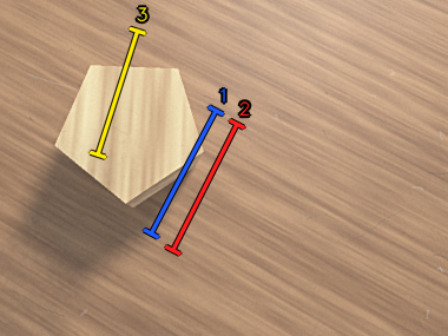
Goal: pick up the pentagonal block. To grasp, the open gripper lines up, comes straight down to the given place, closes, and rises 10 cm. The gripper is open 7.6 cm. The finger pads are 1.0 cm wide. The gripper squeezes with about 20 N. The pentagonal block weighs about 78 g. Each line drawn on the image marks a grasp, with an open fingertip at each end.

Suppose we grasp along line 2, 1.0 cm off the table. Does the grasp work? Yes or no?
No
